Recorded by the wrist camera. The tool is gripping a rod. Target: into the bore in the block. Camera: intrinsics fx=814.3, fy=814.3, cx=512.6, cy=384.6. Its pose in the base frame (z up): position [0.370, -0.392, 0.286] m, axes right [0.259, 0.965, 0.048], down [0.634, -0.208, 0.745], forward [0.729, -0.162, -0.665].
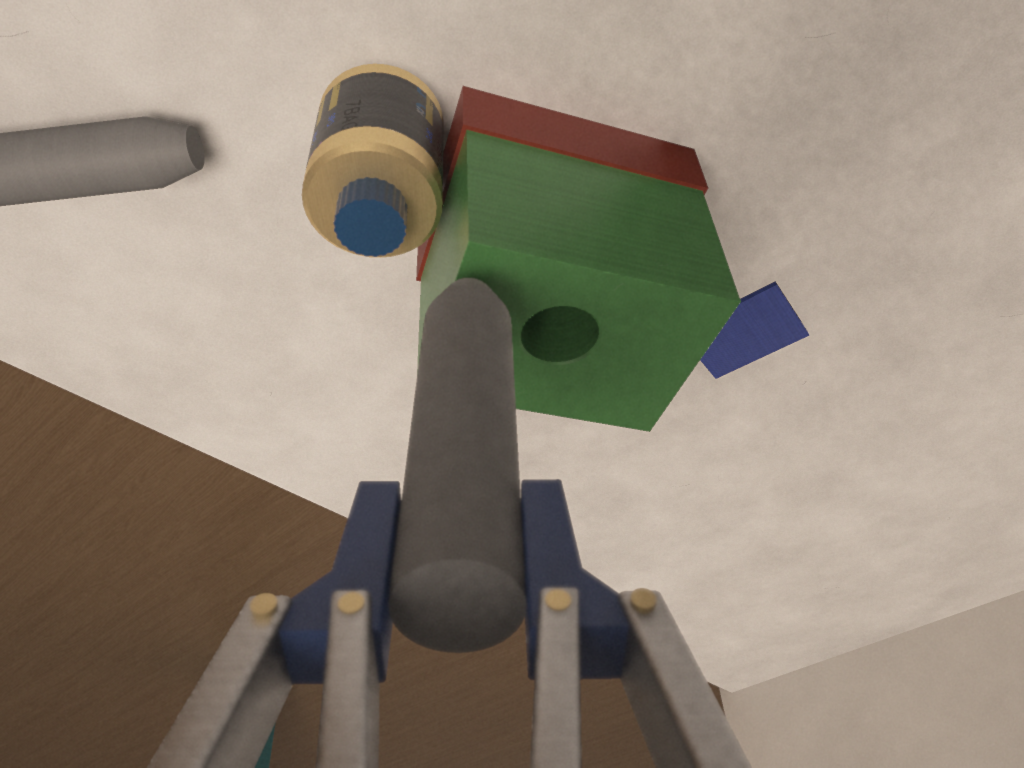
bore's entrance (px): [560, 336]
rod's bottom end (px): [468, 300]
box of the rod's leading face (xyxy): [443, 277, 493, 322]
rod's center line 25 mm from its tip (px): [467, 341]
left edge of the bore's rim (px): [520, 339]
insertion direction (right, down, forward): [-0.05, -0.75, 0.67]
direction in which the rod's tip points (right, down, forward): [-0.03, -0.56, 0.83]
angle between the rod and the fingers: 0°
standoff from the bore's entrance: 5.8 mm
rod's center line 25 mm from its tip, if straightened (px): [469, 358]
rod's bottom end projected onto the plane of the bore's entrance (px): [468, 288]
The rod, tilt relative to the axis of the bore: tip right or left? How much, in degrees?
0°
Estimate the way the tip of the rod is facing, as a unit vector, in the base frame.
[0.24, -0.05, -0.97]
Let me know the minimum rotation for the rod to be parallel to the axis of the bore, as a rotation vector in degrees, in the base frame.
[3, 14, 0]
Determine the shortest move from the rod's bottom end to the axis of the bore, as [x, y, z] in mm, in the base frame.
[30.1, 23.3, 0.0]
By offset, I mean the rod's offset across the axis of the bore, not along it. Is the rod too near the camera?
Yes
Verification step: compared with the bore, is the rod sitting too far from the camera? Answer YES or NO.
NO
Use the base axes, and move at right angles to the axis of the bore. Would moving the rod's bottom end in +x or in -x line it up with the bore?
+x
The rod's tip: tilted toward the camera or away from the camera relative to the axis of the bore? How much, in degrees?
14° away
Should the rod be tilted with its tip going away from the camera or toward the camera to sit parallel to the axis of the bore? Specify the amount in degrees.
14° toward
